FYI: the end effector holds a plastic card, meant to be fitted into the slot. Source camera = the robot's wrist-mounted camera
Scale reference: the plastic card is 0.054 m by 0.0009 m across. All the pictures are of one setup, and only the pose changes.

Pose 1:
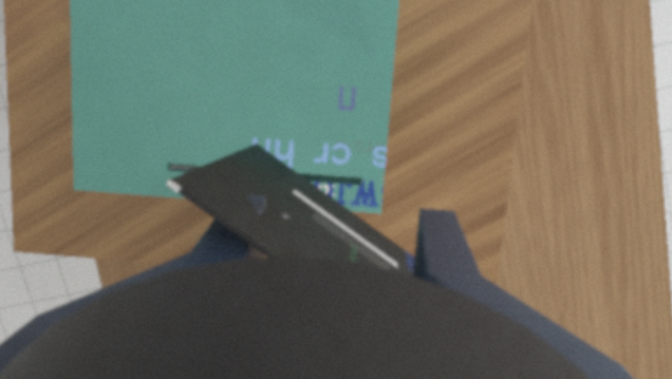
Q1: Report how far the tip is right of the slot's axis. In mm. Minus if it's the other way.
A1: 23.1
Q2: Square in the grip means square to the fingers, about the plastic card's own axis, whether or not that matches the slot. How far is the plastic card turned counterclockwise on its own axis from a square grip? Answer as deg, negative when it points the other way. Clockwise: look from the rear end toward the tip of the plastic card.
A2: -32
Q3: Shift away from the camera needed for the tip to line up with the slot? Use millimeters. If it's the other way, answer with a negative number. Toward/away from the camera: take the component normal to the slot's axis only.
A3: 7.1
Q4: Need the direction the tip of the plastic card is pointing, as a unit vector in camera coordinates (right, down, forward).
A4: [0.08, -0.11, 0.99]

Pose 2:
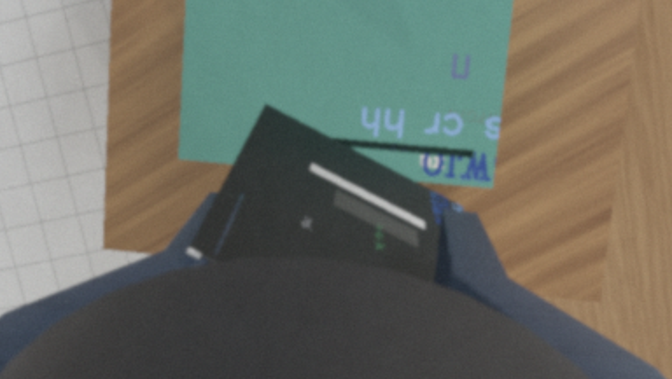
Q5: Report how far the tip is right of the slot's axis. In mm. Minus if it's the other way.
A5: 0.4
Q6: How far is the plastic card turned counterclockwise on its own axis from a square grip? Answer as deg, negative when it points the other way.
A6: -24
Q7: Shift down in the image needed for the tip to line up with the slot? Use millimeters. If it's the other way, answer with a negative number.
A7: 0.5
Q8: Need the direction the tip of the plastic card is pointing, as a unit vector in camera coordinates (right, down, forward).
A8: [0.07, -0.34, 0.94]

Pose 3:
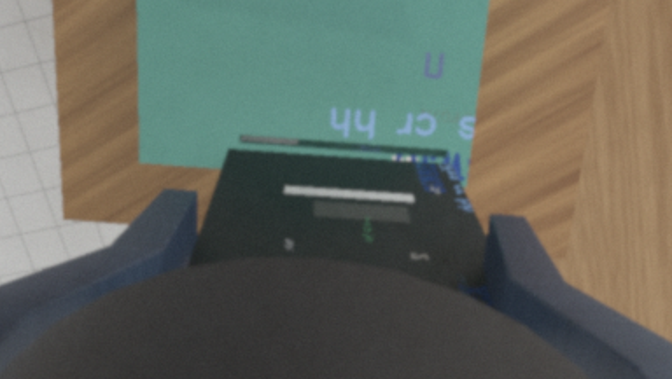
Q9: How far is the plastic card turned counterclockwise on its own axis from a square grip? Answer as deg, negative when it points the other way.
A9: -1
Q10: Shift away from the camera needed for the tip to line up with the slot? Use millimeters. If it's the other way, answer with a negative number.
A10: 3.5
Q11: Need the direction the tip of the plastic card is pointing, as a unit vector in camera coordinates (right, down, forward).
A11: [0.00, -0.33, 0.94]

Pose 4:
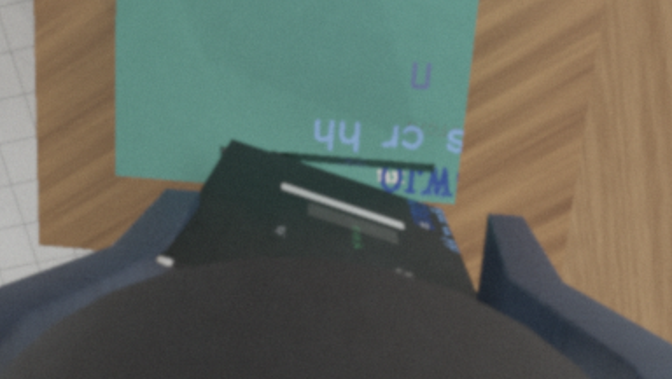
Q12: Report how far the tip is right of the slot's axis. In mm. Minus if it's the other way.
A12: 3.4
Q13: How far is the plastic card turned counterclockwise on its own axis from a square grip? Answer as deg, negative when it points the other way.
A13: -15
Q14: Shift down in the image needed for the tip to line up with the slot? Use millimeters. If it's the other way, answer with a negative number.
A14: -1.1
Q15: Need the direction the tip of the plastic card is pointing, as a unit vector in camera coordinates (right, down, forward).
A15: [0.03, -0.25, 0.97]

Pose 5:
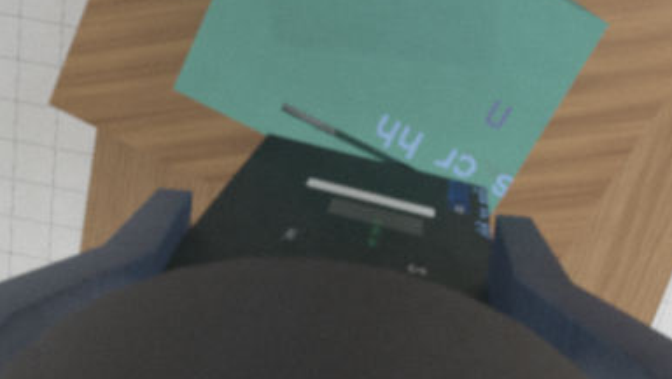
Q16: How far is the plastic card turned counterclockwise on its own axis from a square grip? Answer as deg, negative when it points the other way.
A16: -9
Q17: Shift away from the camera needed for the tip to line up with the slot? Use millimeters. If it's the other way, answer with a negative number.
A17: 2.9
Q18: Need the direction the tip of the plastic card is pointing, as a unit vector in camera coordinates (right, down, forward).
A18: [0.16, -0.32, 0.94]

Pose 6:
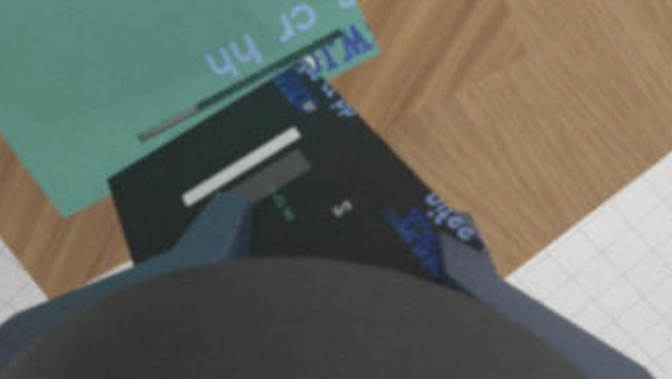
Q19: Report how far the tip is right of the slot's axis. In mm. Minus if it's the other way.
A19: -8.4
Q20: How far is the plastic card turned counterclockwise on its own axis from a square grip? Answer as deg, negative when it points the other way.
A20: 28
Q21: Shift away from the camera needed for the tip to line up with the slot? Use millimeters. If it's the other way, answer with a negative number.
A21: -5.0
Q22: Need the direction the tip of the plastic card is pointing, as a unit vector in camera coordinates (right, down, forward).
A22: [-0.34, -0.47, 0.82]

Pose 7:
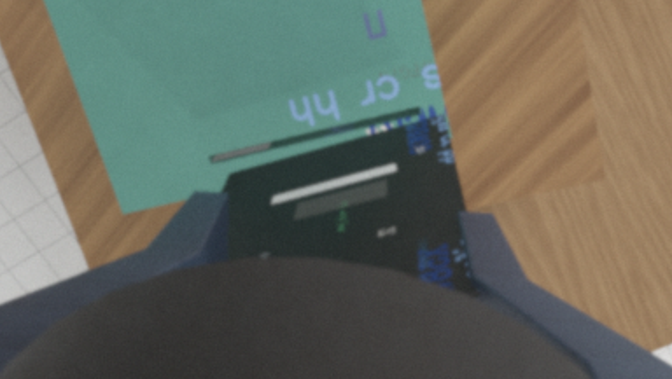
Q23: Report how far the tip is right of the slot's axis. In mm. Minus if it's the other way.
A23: 5.9
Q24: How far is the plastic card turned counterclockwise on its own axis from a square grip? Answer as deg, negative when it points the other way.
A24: 21
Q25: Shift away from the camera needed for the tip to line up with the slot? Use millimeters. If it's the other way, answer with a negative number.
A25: 2.1
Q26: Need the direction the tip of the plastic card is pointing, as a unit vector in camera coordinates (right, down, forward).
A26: [0.07, -0.37, 0.92]

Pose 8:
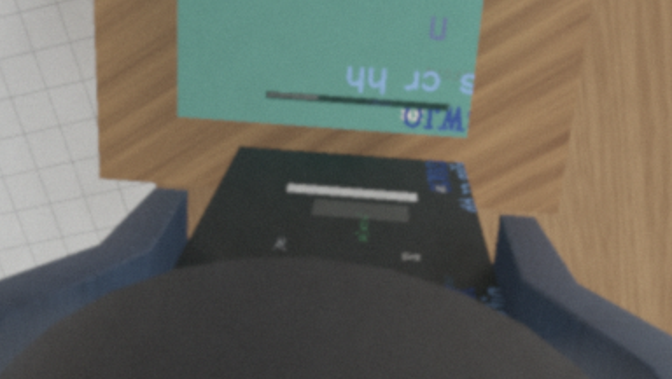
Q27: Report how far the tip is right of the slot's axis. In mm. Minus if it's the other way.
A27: 0.0
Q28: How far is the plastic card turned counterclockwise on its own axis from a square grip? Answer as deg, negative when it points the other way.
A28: 0
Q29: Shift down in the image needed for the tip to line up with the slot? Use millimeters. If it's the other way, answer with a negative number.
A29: 0.0
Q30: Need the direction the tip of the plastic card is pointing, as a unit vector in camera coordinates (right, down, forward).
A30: [0.07, -0.34, 0.94]
